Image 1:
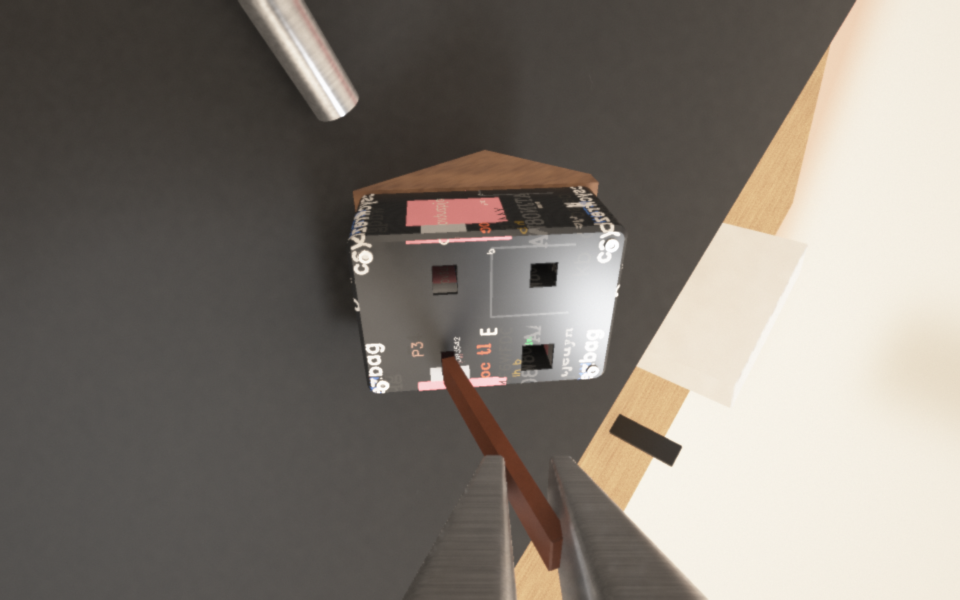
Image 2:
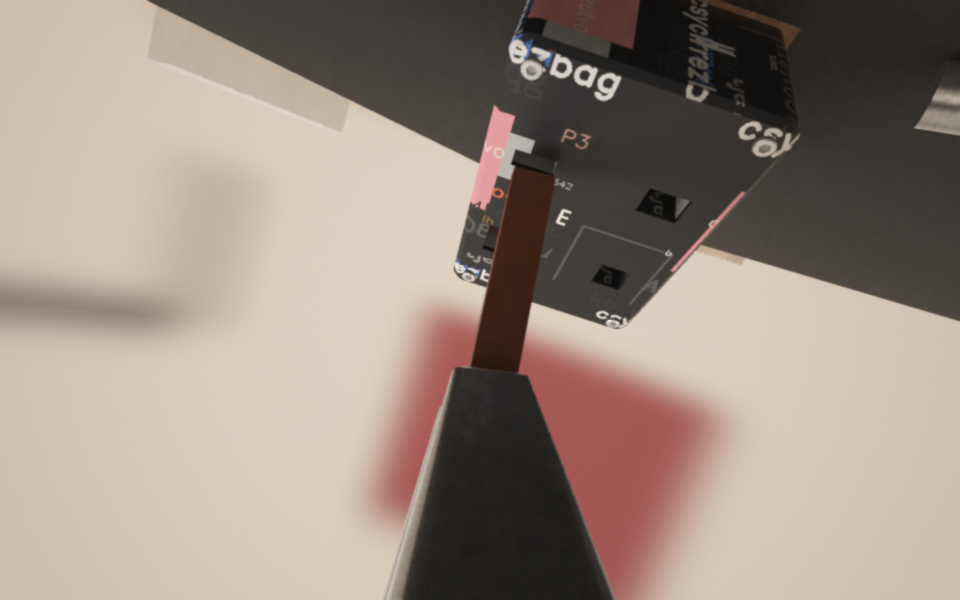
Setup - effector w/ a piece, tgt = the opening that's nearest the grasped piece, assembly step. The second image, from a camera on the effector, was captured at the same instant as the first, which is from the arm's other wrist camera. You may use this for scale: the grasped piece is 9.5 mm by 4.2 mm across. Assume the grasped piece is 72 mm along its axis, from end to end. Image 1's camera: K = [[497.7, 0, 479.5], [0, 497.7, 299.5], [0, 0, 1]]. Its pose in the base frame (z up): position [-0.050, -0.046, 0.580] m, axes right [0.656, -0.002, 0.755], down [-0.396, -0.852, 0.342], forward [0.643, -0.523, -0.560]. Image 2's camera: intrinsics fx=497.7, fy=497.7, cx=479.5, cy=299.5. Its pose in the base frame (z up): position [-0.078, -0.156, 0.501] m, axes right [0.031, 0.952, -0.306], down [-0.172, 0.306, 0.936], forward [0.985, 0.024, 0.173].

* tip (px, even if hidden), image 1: [448, 369]
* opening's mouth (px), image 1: [448, 363]
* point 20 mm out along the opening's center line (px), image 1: [451, 405]
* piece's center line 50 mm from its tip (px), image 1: [514, 479]
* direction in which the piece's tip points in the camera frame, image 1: [-0.37, -0.42, 0.83]
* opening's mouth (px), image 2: [533, 163]
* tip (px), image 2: [533, 174]
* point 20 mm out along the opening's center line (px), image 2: [516, 226]
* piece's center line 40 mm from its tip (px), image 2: [498, 344]
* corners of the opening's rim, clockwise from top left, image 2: [515, 148], [558, 162], [551, 178], [510, 164]
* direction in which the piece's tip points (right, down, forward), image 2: [0.21, -0.93, 0.29]
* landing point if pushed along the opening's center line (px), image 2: [536, 163]
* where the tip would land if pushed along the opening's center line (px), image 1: [447, 361]

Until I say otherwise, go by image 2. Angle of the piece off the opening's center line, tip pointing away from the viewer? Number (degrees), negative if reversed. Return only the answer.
-16

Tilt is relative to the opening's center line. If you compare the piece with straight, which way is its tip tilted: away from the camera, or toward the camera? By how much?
Toward the camera, 16 degrees

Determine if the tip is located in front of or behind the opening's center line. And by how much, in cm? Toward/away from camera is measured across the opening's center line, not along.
in front, 0.02 cm
